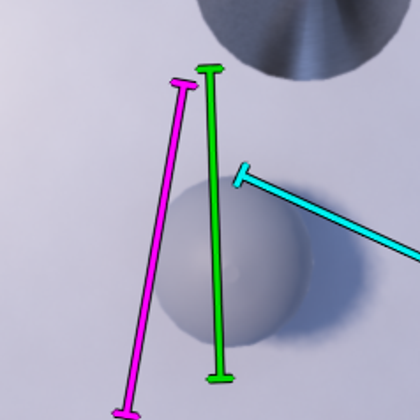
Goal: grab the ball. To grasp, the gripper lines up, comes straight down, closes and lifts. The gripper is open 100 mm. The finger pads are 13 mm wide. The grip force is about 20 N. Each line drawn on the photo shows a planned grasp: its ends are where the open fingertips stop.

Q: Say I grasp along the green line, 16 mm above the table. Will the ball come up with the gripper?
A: Yes.
